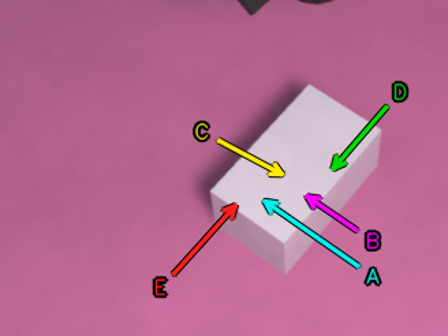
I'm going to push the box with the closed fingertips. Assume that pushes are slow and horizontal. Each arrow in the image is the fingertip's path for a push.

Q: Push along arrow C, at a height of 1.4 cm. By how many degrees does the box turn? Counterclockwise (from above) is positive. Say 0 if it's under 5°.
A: 0
